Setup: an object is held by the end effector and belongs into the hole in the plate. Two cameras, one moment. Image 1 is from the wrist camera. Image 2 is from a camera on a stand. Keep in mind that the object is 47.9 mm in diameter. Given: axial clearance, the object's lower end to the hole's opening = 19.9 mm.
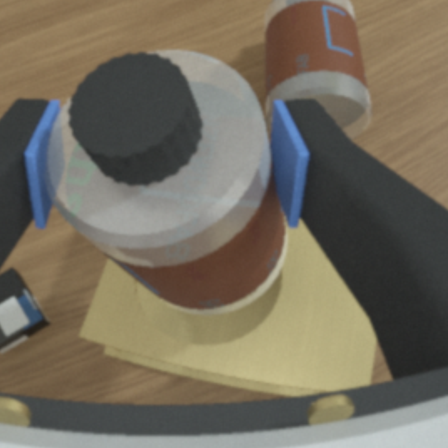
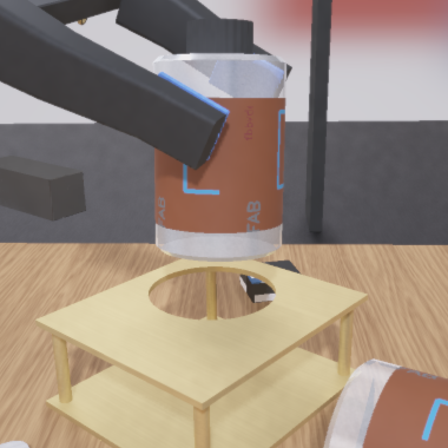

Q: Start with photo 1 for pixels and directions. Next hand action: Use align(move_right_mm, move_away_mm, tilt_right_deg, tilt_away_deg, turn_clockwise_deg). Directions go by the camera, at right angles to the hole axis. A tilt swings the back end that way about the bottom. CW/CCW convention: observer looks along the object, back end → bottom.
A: align(-3.1, -4.0, 8, 1, 0)
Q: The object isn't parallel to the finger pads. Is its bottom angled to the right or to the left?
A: Right
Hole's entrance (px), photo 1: [207, 275]
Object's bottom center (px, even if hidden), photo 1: [211, 243]
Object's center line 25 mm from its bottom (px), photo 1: [194, 215]
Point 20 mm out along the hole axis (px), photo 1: [203, 256]
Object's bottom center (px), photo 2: [218, 247]
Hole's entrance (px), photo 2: [212, 290]
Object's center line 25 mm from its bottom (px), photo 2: [219, 182]
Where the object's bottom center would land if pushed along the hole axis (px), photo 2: [219, 295]
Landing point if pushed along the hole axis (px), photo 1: [214, 264]
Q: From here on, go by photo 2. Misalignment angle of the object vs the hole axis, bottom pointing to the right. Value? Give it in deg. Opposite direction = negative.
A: -1
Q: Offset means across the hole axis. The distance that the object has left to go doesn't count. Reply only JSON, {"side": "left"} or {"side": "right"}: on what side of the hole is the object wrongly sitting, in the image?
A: {"side": "right"}
